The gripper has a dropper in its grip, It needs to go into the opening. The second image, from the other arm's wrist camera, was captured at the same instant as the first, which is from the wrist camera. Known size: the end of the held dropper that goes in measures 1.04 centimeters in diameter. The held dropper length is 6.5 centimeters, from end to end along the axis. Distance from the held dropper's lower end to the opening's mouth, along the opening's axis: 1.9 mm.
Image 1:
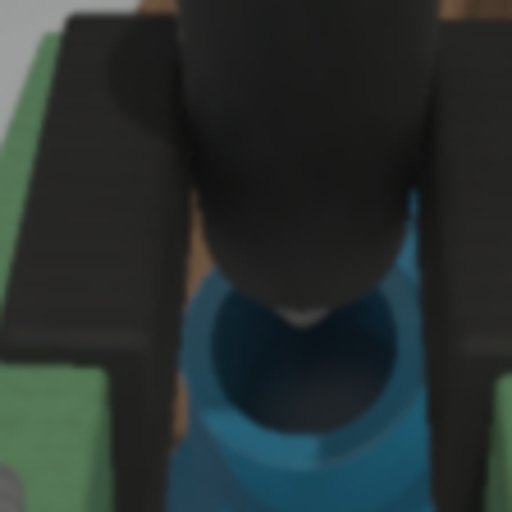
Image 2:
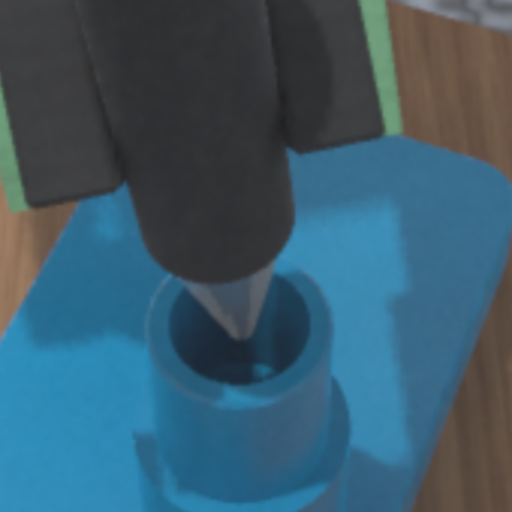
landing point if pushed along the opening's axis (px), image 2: [241, 340]
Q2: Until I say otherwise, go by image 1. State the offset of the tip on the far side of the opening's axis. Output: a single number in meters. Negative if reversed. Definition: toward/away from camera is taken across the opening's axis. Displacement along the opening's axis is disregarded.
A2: 0.002
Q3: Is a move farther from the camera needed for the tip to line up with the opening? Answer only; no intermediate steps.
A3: no
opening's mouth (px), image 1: [303, 343]
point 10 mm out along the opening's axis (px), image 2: [237, 255]
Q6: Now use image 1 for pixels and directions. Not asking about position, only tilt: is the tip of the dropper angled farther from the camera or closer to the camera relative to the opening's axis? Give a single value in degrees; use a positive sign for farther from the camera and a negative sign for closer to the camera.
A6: 0
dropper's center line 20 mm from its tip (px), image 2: [212, 195]
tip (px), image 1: [302, 309]
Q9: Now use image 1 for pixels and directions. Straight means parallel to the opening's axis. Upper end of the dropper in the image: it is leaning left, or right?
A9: right
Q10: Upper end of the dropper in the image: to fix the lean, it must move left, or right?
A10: left
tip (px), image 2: [241, 328]
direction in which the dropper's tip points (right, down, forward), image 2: [0.09, 0.57, 0.82]
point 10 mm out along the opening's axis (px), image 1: [287, 297]
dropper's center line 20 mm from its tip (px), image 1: [304, 191]
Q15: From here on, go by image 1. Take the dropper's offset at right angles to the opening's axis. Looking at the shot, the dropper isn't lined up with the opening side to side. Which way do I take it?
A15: Left
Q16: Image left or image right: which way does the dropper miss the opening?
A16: Image right
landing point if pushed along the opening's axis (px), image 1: [305, 317]
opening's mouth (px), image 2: [239, 323]
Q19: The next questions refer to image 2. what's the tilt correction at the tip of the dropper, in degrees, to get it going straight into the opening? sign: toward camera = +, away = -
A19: +3°
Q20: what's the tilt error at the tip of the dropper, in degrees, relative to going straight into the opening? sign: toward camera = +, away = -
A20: -3°
